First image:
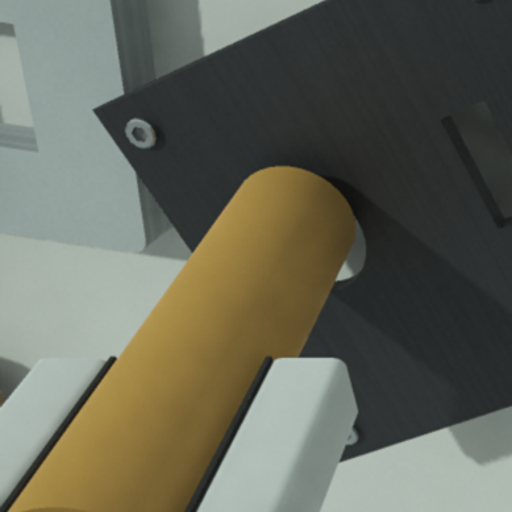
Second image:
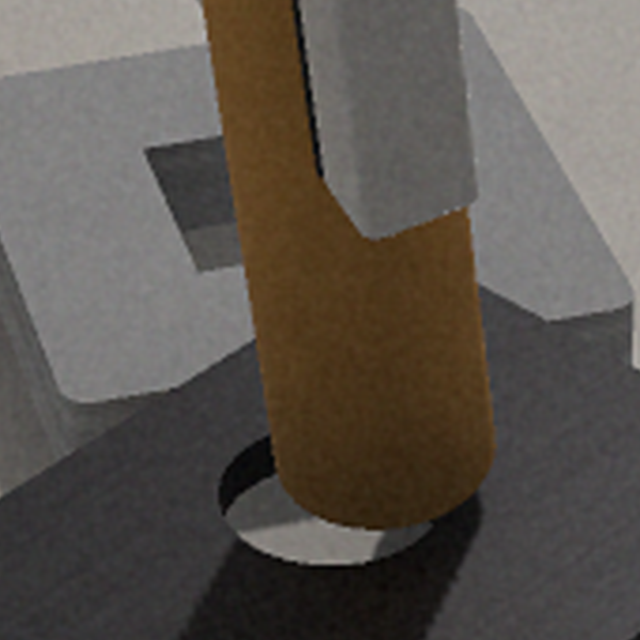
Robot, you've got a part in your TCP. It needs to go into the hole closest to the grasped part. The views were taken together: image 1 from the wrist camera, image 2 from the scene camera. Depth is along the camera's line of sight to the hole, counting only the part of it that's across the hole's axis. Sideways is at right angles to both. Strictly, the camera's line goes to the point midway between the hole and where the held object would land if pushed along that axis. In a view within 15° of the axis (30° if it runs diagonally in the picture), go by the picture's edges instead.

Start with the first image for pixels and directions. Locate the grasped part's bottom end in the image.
[296, 219]

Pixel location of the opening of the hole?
[308, 240]

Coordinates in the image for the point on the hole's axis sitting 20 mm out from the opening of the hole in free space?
[250, 300]

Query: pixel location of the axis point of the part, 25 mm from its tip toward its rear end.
[237, 319]

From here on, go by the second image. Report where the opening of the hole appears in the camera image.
[331, 492]

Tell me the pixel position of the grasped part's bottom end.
[385, 449]

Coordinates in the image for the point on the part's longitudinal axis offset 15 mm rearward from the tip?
[365, 307]

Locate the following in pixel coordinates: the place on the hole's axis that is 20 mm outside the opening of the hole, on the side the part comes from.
[329, 281]

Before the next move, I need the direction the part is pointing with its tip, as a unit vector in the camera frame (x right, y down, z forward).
[0.12, 0.80, 0.59]

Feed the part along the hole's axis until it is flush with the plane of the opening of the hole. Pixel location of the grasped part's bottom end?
[385, 478]

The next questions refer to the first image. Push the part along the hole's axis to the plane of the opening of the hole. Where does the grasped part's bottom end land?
[303, 212]

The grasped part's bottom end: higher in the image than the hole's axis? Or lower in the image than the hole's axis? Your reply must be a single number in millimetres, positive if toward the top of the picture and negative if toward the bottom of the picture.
3

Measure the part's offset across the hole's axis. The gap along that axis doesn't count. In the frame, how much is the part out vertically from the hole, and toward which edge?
3 mm, toward the top edge

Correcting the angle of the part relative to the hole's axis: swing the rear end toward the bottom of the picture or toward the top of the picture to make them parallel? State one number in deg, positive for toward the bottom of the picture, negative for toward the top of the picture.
-8.5

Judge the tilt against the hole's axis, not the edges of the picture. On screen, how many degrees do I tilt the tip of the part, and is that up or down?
8.5°, down

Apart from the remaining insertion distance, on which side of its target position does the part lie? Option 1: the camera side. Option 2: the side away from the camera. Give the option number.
1

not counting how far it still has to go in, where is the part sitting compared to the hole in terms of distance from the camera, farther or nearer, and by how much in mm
nearer, 3 mm
